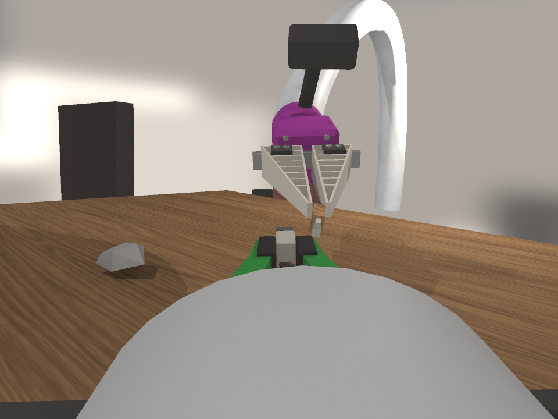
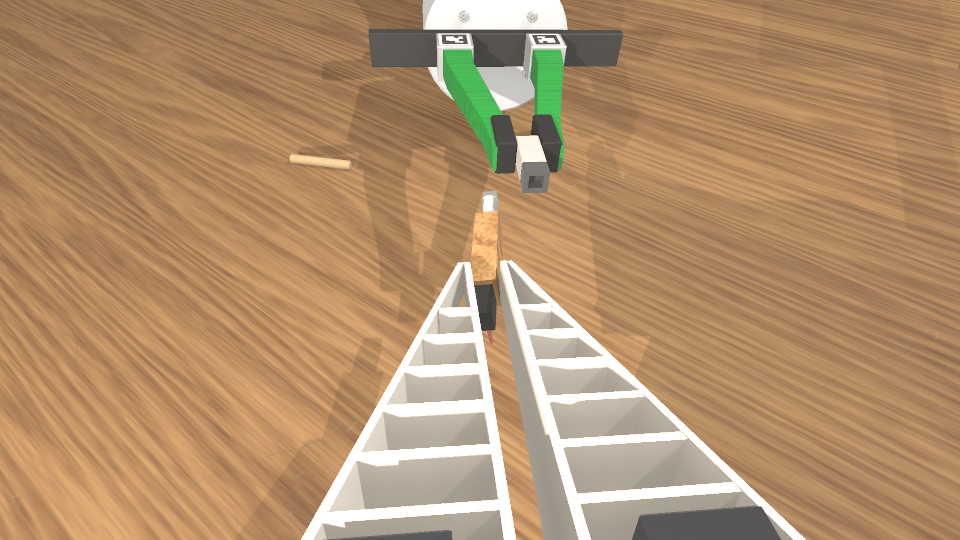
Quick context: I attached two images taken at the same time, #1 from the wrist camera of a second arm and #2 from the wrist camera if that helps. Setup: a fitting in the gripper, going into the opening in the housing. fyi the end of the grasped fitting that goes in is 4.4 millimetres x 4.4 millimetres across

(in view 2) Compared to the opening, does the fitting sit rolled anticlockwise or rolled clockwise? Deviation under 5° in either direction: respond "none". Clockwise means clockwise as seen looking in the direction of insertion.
anticlockwise
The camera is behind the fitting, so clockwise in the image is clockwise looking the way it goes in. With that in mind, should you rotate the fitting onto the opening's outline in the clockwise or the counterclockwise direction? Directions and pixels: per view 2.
Rotate it in the clockwise direction.
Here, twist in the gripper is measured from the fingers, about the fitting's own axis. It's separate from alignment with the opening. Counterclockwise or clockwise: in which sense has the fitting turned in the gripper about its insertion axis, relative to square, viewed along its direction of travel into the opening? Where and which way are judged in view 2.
Counterclockwise
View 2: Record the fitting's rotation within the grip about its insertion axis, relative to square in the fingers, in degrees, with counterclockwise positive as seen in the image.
+12°
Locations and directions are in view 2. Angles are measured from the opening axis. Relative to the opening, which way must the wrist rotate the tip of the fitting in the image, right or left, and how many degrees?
Left, 8 degrees
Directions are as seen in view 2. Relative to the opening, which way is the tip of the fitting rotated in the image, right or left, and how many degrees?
Right, 8 degrees
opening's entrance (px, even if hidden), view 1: [284, 235]
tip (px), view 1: [316, 232]
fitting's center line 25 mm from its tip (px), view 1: [317, 220]
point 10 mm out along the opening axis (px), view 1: [284, 229]
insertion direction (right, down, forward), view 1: [0.01, 0.24, -0.97]
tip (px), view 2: [490, 196]
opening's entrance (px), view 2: [536, 182]
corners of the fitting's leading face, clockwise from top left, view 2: [483, 191], [496, 190], [498, 200], [485, 202]
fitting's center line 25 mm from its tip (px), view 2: [488, 246]
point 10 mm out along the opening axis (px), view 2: [541, 199]
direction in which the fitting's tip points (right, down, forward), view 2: [0.05, -0.70, 0.71]
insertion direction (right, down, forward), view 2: [-0.09, -0.69, 0.71]
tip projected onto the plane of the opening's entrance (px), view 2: [489, 185]
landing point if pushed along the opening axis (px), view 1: [317, 236]
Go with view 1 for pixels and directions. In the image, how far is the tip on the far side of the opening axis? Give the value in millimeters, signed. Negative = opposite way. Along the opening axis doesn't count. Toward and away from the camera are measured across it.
4
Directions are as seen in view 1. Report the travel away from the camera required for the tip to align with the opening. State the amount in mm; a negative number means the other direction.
-4
